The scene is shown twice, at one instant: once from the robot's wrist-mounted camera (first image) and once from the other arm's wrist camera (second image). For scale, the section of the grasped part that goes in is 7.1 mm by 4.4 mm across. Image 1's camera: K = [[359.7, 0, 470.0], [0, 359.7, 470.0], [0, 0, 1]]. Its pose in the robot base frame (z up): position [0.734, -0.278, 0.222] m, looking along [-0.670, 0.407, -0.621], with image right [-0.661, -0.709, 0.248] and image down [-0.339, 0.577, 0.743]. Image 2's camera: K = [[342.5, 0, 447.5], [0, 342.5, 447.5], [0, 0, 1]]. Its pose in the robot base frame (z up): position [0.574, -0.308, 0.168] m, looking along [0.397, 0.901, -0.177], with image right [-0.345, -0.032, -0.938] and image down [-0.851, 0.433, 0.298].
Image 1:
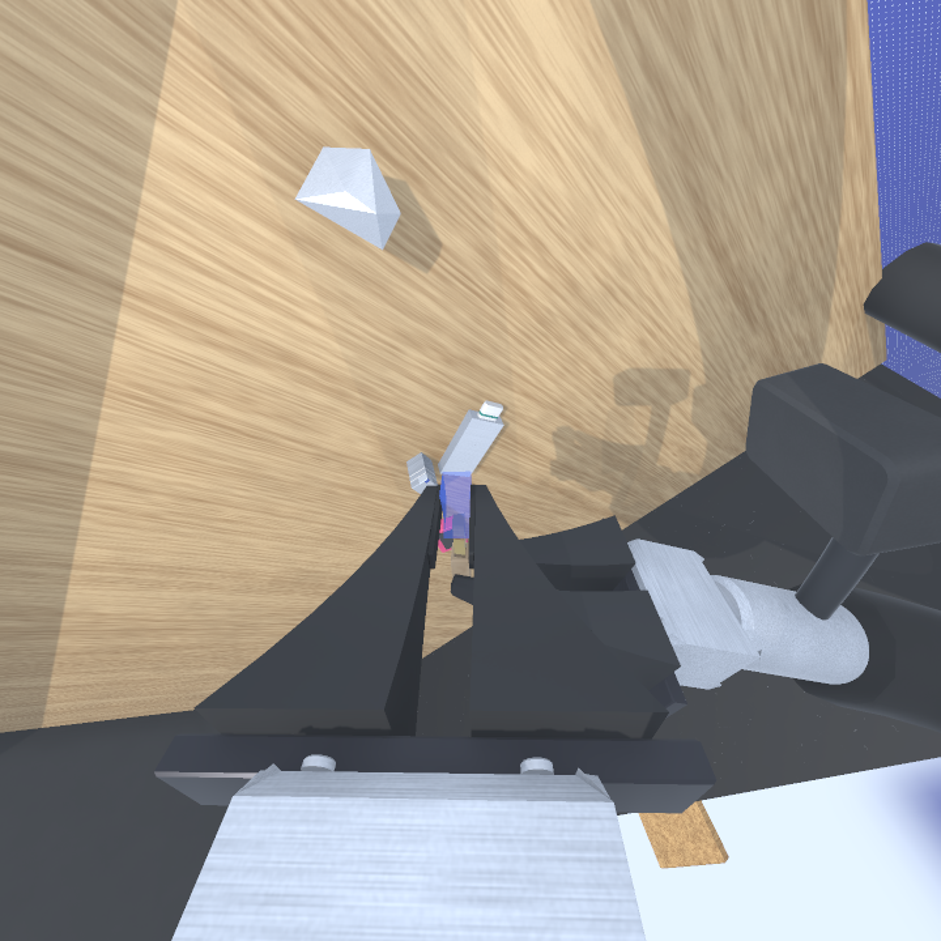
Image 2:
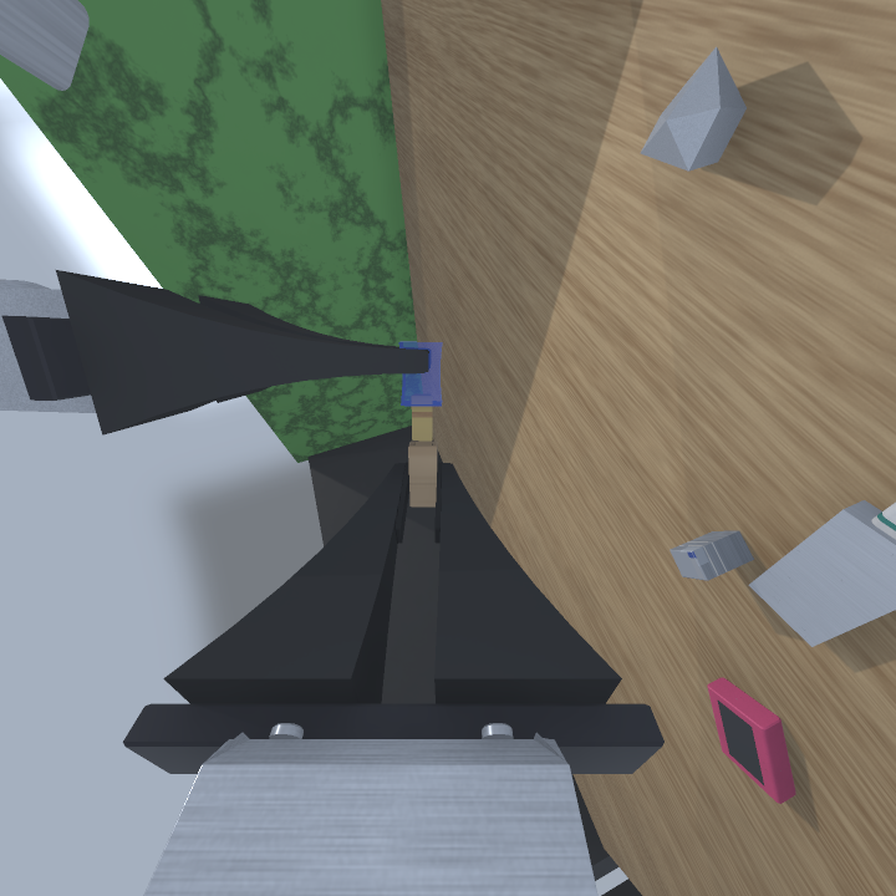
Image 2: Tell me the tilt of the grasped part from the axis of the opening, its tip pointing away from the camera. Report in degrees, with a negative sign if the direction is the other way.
0
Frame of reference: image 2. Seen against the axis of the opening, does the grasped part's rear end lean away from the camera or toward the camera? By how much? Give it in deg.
0°
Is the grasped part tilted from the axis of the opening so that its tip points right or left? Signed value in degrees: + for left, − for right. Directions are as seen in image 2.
1
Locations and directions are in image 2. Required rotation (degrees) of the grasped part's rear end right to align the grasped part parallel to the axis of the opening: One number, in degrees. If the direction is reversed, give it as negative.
-1
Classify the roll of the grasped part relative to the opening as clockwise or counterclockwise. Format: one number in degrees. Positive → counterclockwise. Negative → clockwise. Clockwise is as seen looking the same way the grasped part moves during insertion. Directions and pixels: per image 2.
0
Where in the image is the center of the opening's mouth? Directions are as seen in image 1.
x=460, y=550
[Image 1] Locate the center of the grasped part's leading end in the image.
x=460, y=548
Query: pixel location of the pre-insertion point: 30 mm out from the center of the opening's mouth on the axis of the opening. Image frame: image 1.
x=456, y=495
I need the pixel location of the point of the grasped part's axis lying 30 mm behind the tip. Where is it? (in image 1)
x=456, y=491
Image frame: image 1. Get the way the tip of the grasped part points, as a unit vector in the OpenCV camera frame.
[0.03, 0.81, 0.59]
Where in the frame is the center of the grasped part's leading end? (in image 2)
x=422, y=439
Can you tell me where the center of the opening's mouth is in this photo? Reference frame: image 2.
x=423, y=443
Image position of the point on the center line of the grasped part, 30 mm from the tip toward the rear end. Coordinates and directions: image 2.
x=421, y=353
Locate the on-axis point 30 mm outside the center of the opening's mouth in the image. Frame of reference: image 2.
x=421, y=358
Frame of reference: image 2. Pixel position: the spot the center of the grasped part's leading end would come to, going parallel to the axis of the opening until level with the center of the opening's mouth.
x=422, y=443
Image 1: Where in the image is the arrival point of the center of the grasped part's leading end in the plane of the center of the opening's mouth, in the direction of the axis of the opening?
x=460, y=551
